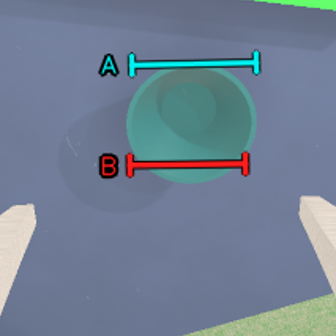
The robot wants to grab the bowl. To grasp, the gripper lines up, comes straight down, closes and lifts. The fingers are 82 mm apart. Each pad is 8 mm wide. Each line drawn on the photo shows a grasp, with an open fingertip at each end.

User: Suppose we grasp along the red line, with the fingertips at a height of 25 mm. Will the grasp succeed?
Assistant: No.
